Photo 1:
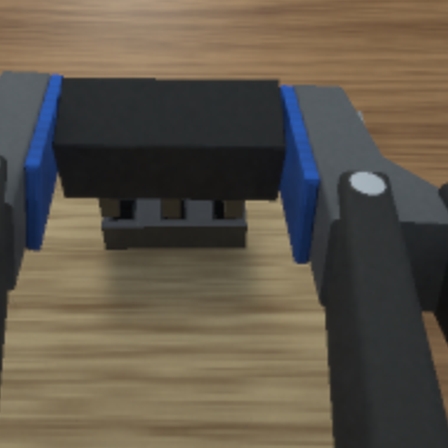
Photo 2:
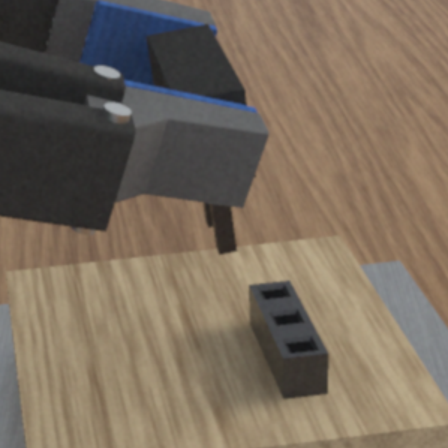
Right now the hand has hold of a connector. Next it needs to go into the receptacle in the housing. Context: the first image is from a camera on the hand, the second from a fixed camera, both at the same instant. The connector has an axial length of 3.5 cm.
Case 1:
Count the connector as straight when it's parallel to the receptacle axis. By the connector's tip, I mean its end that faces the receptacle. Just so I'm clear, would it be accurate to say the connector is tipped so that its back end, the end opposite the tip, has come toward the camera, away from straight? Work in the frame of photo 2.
Yes
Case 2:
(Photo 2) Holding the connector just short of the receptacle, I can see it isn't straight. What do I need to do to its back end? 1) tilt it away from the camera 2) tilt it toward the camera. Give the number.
1
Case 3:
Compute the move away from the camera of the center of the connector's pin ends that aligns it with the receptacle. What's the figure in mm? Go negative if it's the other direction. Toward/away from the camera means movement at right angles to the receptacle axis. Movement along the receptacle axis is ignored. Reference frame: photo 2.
+3.7
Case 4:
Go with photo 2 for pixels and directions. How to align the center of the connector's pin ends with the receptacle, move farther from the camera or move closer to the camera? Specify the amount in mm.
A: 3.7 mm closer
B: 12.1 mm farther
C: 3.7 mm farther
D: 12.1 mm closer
C
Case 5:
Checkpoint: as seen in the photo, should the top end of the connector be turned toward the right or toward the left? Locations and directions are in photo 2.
right
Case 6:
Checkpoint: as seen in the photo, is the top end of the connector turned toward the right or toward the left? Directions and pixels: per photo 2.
left
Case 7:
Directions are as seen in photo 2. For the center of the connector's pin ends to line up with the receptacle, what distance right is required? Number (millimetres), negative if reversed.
+14.5
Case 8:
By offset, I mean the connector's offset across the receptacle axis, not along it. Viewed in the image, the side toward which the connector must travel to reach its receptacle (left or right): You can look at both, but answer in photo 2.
Right
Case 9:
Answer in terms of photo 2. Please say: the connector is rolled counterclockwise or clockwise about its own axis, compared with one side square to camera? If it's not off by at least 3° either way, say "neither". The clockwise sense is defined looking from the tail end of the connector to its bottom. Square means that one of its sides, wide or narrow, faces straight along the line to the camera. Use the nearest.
Counterclockwise
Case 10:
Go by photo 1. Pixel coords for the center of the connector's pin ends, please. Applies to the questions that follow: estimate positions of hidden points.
(171, 208)
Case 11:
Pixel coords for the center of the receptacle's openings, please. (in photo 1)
(173, 207)
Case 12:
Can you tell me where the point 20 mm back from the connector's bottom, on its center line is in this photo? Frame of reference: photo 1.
(170, 157)
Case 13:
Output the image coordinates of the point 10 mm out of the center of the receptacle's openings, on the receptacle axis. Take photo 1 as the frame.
(172, 183)
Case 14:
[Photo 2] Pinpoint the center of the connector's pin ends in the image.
(215, 222)
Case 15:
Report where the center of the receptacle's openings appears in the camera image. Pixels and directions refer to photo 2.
(286, 317)
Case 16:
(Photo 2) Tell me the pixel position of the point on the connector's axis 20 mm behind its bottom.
(202, 132)
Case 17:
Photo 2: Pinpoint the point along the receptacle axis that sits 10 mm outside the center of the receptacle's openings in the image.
(286, 275)
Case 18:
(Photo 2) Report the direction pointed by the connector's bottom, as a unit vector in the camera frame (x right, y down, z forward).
[0.15, 0.86, 0.50]
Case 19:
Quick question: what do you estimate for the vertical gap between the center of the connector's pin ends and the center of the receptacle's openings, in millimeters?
24.2
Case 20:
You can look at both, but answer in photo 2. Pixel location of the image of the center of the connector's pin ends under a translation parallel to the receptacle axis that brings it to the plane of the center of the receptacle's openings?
(218, 326)
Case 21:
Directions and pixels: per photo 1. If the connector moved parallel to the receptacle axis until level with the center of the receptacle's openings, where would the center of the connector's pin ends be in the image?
(176, 270)
